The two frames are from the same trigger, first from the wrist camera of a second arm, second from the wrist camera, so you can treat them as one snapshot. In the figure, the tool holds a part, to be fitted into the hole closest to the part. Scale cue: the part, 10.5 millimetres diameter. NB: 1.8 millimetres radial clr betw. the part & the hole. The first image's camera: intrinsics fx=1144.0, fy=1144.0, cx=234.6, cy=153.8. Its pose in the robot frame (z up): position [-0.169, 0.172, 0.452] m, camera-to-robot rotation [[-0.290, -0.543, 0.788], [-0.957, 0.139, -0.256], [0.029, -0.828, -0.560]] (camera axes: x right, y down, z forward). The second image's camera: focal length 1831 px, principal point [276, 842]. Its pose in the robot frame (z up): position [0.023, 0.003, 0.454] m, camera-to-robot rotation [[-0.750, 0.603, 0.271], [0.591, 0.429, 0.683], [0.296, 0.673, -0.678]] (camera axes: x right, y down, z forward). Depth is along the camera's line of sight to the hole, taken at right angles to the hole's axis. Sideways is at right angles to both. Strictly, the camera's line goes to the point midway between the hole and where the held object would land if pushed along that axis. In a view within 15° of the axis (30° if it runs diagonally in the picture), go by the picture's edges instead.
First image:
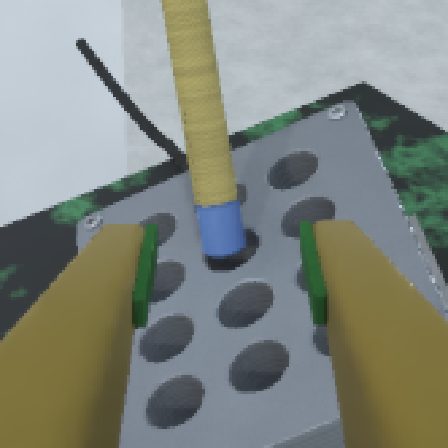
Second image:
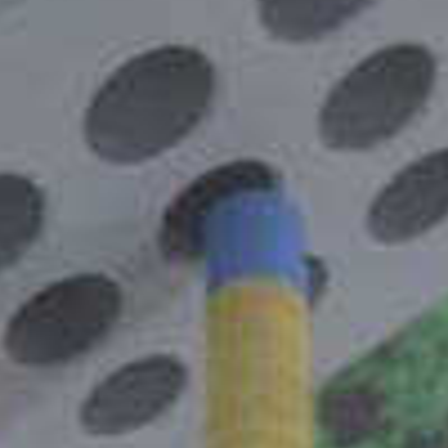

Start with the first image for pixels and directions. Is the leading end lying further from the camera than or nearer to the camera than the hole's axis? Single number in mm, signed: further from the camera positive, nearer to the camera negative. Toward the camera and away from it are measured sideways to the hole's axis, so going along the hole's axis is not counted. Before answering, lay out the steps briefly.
The first image: leading end at [225, 251], hole at [232, 248]
The second image: leading end at [254, 221], hole at [220, 216]
Let g be the gap along the axis, d the offset away from the first image's camera, and s the offset to the right in the first image
s ≈ -1.9 mm
In the first image it looks 0.1 mm out along the axis: 0.79 g + 0.62 d = 0.1
In the second image it looks 2.8 mm across the axis (right is positive): -0.98 d - 0.21 s = 2.8
Solving: g = 2.0 mm, d = -2.4 mm
Answer: -2.4
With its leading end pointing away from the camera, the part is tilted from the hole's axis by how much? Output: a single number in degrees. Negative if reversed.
-20
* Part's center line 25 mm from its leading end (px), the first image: [208, 152]
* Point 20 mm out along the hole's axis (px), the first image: [198, 190]
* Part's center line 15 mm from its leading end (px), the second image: [256, 327]
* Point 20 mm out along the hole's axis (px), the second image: [309, 357]
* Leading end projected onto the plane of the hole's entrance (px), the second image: [245, 207]
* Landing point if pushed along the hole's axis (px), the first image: [228, 257]
